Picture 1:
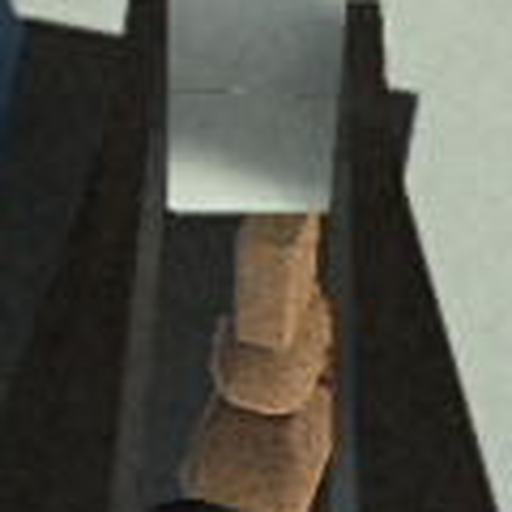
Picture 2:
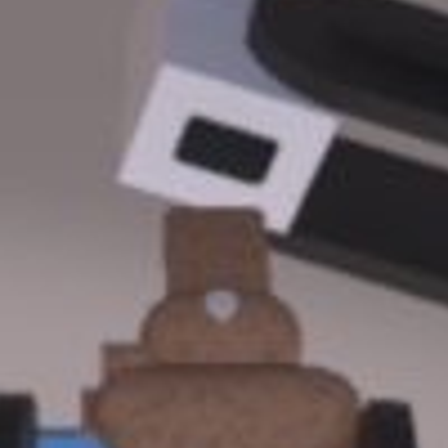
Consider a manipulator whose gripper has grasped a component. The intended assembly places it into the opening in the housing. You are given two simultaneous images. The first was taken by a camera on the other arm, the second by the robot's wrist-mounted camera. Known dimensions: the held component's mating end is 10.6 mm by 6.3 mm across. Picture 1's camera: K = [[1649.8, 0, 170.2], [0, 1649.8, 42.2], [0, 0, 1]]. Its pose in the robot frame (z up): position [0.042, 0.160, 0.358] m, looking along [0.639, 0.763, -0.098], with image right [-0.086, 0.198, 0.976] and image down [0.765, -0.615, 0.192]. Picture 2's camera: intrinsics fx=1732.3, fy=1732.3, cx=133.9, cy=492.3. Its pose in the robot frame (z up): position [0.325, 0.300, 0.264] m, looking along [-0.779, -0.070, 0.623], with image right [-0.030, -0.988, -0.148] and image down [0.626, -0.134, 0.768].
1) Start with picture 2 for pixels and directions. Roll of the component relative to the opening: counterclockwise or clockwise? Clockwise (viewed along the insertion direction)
Counterclockwise
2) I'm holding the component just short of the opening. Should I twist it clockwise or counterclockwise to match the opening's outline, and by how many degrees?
Clockwise, 19 degrees.
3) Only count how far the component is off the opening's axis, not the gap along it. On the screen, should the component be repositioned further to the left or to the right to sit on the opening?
It should be repositioned further to the right.
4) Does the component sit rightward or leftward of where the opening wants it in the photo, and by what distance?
Leftward, 1 mm
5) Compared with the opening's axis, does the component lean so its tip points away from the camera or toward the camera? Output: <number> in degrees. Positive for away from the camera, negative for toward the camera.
-1
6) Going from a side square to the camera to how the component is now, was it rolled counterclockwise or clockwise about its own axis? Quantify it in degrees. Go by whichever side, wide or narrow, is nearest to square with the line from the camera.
Clockwise, 4°
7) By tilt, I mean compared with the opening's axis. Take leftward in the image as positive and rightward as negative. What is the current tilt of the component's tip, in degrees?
2°
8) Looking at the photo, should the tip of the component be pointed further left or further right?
It should be pointed further right.
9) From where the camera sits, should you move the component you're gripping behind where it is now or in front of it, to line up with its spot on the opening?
In front
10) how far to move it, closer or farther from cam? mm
closer, 3 mm
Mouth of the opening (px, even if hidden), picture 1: [247, 141]
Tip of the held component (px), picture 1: [279, 211]
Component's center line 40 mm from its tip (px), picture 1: [269, 462]
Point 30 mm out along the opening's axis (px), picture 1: [240, 339]
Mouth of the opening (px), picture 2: [226, 151]
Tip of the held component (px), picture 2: [214, 229]
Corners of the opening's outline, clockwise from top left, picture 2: [189, 111], [283, 141], [261, 189], [169, 160]
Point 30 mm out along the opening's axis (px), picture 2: [224, 323]
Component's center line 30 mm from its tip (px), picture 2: [223, 422]
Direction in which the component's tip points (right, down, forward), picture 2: [0.00, -0.71, 0.71]
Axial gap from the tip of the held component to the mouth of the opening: 10 mm
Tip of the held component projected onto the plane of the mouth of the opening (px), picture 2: [215, 177]
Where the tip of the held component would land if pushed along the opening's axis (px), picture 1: [283, 142]
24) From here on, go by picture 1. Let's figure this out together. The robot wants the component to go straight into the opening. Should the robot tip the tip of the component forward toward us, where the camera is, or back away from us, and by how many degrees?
Forward toward us, 2 degrees.
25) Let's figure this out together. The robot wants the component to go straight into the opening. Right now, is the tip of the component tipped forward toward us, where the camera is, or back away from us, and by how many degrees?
Back away from us, 2 degrees.
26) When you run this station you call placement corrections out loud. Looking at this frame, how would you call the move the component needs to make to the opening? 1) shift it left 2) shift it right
1
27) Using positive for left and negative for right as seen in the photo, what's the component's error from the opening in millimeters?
-4 mm
